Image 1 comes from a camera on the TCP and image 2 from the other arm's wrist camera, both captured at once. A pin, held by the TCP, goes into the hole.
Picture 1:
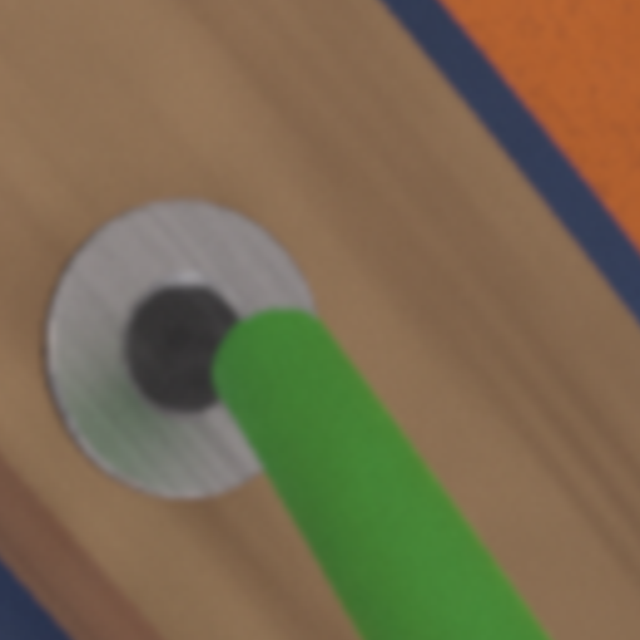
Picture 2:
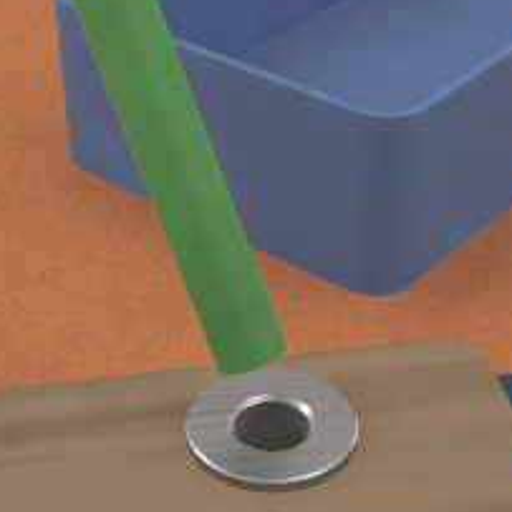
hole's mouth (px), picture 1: (190, 347)
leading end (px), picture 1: (275, 365)
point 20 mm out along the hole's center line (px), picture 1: (284, 335)
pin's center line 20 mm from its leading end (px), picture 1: (347, 474)
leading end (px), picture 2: (252, 359)
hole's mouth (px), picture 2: (272, 422)
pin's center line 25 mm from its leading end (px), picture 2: (194, 207)
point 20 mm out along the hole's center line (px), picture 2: (273, 322)
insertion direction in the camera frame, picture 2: [-0.01, 0.75, 0.66]
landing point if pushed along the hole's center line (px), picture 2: (253, 425)
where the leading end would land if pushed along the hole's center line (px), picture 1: (212, 371)

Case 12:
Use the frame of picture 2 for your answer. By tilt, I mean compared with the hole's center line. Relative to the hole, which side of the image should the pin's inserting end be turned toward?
Left

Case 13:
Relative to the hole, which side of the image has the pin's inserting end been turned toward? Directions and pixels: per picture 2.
Right

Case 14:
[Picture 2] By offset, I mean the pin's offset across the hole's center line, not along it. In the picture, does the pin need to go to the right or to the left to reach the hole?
It needs to go to the right.

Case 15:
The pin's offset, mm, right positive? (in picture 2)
-3.1 mm

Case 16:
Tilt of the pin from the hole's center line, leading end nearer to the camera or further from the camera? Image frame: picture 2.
nearer

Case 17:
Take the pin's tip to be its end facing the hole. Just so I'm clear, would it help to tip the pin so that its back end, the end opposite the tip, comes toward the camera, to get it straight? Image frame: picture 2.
Yes

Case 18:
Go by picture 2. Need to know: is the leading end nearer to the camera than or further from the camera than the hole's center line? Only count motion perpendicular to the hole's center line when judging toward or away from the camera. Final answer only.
nearer
